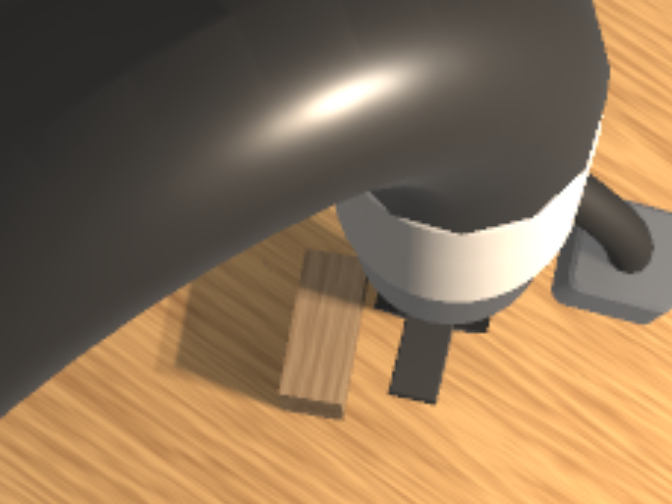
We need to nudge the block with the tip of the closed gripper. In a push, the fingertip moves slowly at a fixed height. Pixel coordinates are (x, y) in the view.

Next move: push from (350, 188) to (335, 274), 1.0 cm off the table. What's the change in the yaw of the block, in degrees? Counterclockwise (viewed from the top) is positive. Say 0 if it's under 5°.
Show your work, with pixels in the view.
In the view, it goes mostly down.
The center of mass is at (324, 335).
The push's line passes through the center of mass.
Pushing down, through the center of mass, slides it with almost no turn.
Answer: 0
